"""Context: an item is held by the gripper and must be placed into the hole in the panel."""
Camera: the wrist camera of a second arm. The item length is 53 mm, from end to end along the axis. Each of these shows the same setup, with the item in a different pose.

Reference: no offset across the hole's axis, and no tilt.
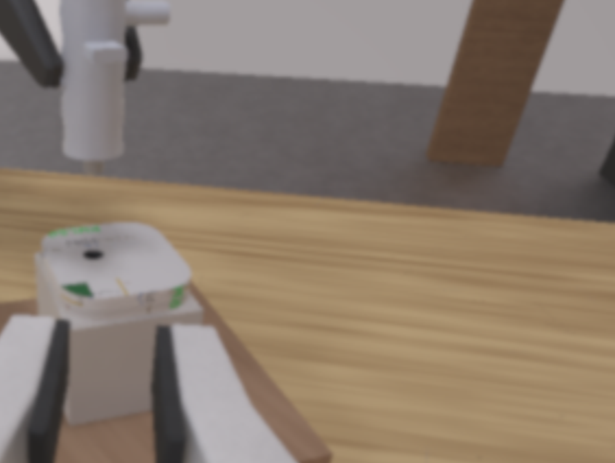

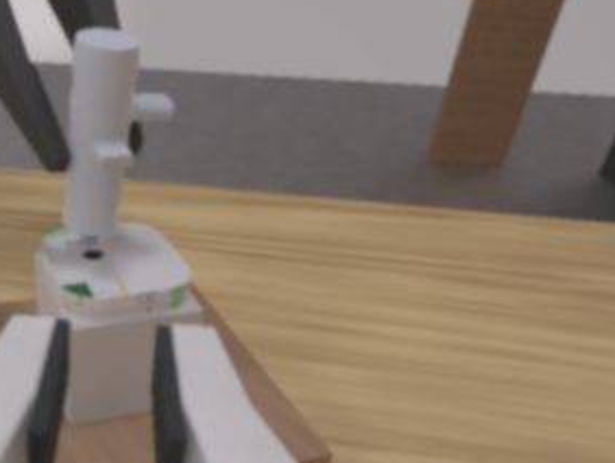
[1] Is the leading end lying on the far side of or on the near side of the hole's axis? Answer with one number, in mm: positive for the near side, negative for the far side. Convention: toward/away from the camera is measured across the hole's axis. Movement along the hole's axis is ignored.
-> -2.0
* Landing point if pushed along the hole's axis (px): (89, 251)
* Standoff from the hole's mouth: 4.5 mm

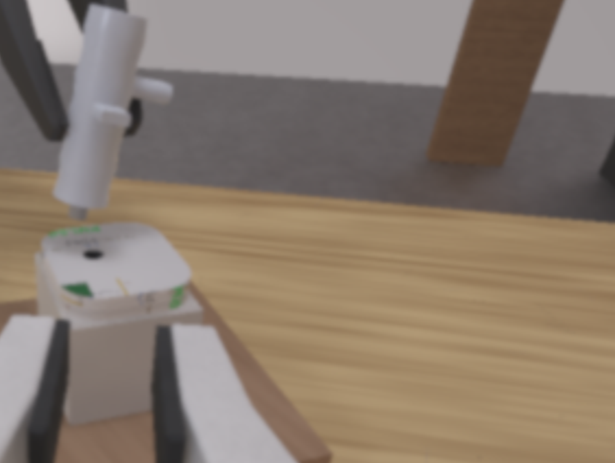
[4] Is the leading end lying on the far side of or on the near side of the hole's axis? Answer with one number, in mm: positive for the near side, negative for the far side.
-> -5.8
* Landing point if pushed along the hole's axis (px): (77, 245)
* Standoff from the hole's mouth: 8.9 mm

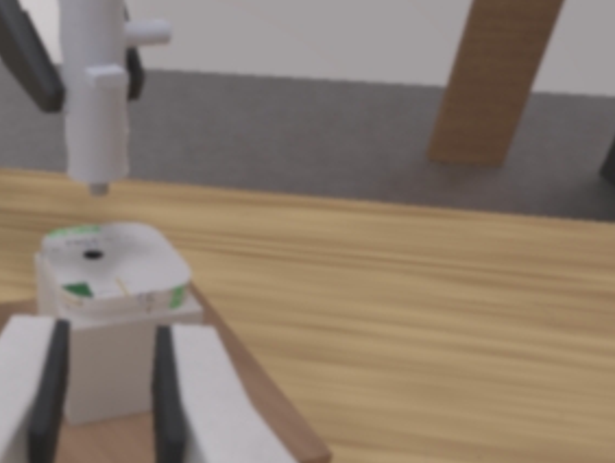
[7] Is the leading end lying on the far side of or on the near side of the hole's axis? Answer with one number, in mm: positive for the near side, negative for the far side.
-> +4.0
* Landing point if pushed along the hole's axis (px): (98, 261)
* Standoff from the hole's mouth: 19.9 mm
